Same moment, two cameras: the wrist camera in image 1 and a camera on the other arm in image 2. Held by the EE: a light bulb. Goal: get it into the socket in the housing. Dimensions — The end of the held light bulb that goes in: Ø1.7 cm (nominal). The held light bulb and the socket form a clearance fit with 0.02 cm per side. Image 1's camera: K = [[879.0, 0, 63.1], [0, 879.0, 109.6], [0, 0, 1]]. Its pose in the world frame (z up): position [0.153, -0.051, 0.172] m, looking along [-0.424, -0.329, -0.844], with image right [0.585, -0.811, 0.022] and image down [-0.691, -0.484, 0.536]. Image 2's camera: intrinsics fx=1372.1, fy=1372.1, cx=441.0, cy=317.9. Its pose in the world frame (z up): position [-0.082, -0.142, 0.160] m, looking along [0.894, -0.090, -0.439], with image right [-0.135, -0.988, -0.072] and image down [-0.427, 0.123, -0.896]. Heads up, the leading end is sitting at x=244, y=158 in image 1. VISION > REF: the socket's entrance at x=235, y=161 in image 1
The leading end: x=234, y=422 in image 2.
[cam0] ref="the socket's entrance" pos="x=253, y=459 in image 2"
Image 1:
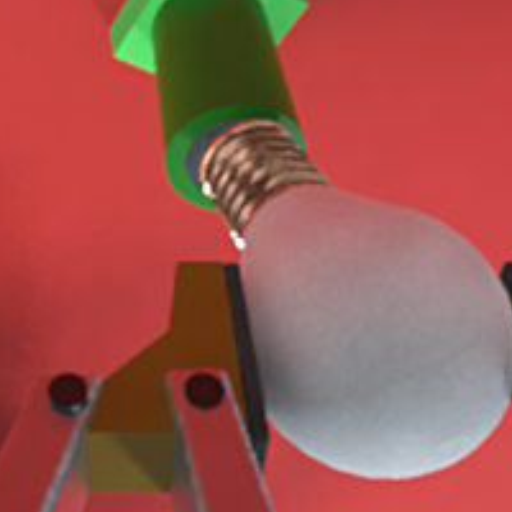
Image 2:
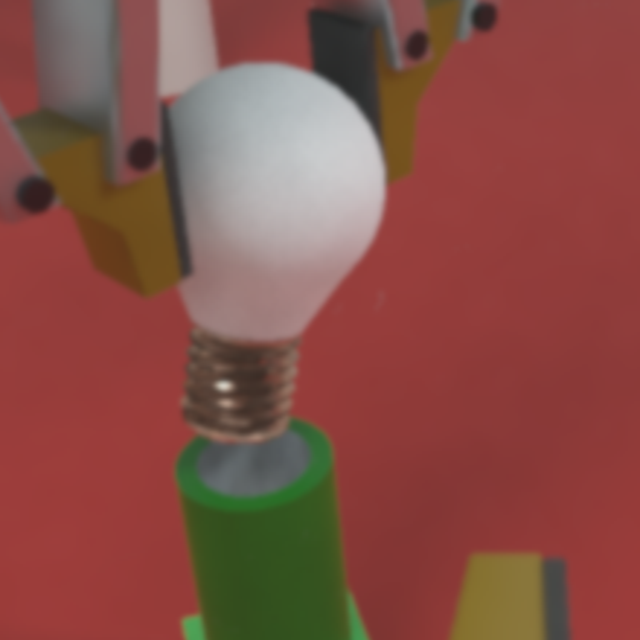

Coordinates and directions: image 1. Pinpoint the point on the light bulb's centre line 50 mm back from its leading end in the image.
x=426, y=412
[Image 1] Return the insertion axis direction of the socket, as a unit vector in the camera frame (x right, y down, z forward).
[0.02, -0.61, 0.79]
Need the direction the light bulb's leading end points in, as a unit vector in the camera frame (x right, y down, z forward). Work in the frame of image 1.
[-0.28, -0.57, 0.77]
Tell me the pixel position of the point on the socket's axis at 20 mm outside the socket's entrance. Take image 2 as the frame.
x=238, y=350
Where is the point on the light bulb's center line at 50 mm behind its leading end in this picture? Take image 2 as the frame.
x=275, y=102
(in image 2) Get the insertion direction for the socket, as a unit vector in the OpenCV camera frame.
[0.04, 0.85, 0.52]
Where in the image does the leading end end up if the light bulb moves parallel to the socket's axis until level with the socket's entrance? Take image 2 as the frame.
x=237, y=446
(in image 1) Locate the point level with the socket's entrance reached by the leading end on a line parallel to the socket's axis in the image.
x=240, y=140
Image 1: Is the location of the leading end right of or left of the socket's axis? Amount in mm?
right, 1.5 mm
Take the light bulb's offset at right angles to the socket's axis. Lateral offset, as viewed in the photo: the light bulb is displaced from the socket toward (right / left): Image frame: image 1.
Right
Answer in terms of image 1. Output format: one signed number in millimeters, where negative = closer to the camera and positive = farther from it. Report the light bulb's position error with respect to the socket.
-4.3
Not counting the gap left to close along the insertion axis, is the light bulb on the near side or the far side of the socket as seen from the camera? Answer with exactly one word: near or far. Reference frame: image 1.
near
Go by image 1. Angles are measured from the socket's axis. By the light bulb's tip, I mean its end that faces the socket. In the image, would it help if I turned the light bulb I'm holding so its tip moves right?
Yes
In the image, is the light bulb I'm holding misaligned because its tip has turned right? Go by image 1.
No
